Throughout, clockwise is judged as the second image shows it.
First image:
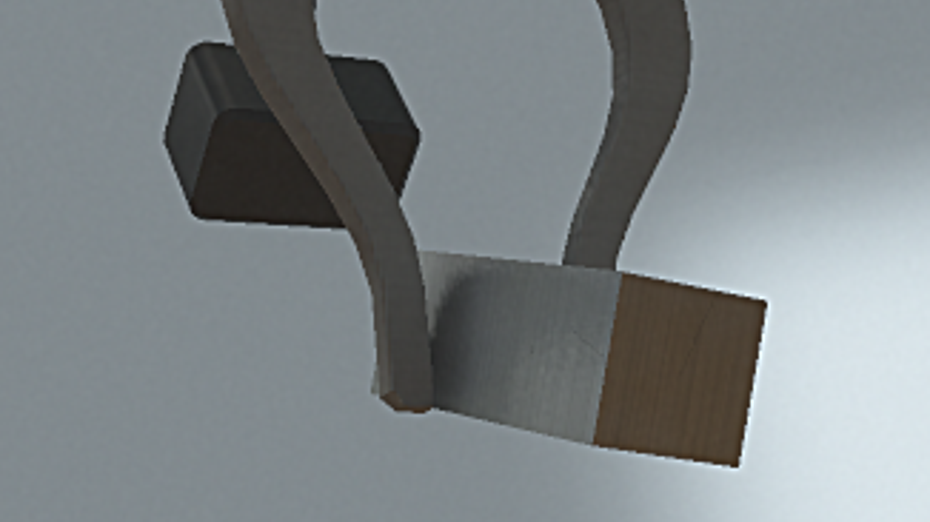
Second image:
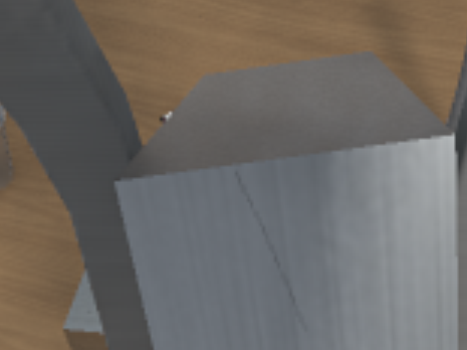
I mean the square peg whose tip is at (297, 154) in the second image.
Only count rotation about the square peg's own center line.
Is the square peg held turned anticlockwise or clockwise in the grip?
anticlockwise

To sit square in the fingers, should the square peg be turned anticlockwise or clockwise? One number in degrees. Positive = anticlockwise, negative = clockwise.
-6

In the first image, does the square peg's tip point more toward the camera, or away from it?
toward
